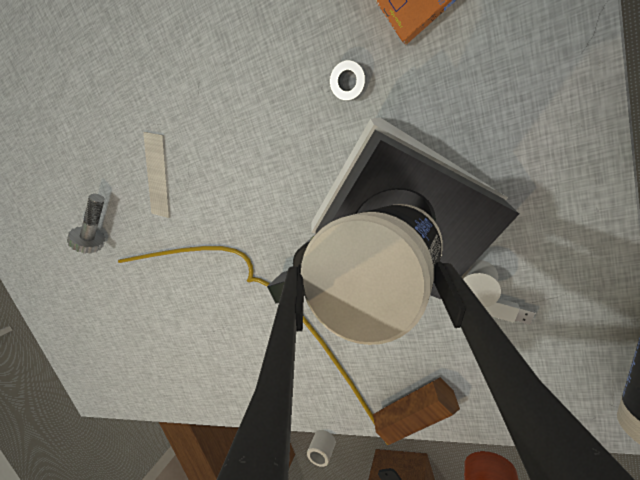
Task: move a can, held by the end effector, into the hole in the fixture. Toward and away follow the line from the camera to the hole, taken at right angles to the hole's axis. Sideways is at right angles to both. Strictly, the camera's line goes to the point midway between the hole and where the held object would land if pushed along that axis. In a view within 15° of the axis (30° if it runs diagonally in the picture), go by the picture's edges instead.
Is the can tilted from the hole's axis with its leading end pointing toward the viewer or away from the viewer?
Away
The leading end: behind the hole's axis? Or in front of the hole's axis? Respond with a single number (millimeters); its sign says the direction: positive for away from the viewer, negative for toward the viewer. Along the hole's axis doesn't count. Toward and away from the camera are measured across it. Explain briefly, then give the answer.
Leading end at (400, 244), hole at (393, 226)
Gap along the axis ≈ 22.5 mm
Pushed straight in, it lands at (393, 226)
Its miss has a component of 0.1 px toward the viewer
Scale that way ≈ 1.19 px/mm
Offset = 0.1 / 1.19 = 0.1 mm
Answer: -0.1
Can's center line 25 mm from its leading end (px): (393, 251)
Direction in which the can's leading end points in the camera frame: [0.38, -0.14, 0.91]
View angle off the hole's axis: 33°
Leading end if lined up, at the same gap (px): (399, 244)
